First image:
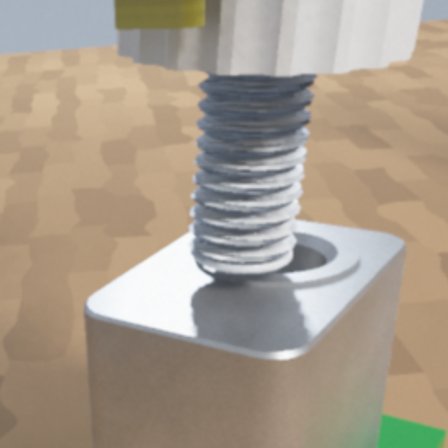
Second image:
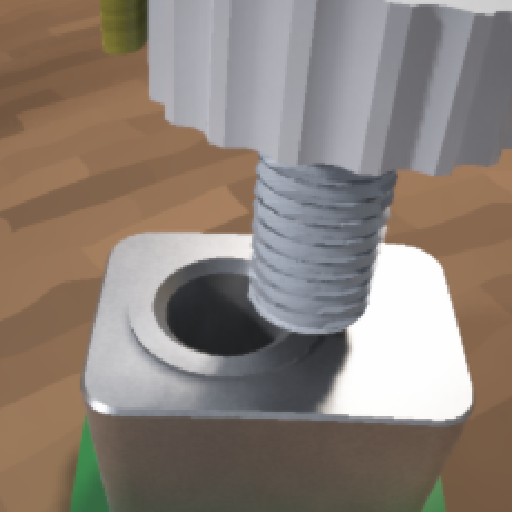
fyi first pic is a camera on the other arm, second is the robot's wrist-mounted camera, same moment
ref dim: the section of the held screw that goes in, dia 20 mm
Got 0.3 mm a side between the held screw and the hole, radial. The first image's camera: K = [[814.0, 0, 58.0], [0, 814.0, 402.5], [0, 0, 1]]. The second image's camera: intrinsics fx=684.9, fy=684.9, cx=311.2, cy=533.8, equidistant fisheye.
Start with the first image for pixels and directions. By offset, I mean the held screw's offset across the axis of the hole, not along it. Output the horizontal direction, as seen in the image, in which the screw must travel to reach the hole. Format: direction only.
right
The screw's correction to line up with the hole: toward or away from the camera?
Away
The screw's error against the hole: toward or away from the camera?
Toward
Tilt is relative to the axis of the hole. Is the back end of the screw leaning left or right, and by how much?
Right, 3°
